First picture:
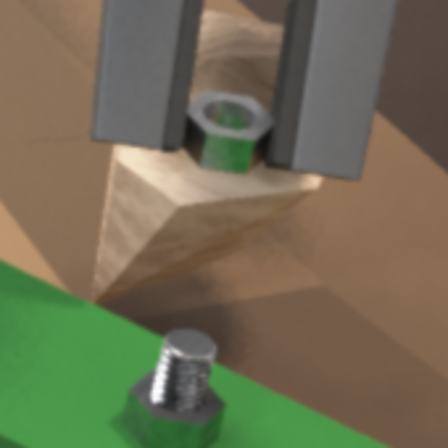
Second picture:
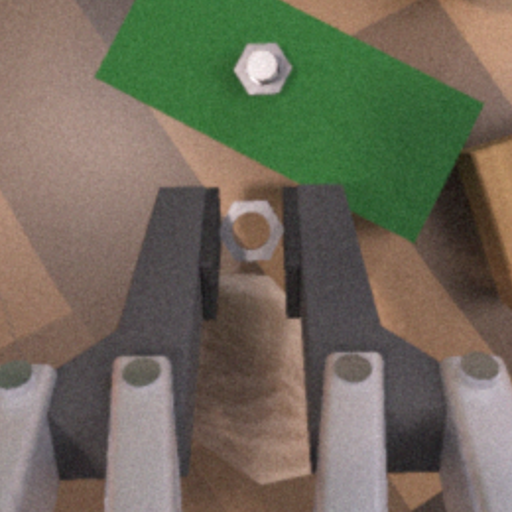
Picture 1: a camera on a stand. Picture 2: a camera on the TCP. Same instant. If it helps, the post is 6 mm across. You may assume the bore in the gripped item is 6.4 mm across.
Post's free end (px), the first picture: (190,342)
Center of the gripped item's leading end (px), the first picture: (221,151)
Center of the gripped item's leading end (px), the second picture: (251,229)
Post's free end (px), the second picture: (261,64)
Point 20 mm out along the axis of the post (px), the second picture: (257,51)
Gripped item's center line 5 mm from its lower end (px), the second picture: (251,230)
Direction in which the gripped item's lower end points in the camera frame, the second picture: [0.00, 0.11, 0.99]
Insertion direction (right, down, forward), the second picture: [0.01, 0.06, 1.00]
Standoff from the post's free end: 8.5 mm
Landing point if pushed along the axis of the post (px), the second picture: (253,224)
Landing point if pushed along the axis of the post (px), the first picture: (207,211)
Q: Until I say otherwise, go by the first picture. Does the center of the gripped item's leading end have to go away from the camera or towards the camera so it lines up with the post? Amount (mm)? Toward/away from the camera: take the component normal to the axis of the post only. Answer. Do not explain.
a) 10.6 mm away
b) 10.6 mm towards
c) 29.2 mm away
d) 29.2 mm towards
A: d
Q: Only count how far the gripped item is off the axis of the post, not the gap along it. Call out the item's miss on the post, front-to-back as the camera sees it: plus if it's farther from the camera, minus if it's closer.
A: +29.2 mm
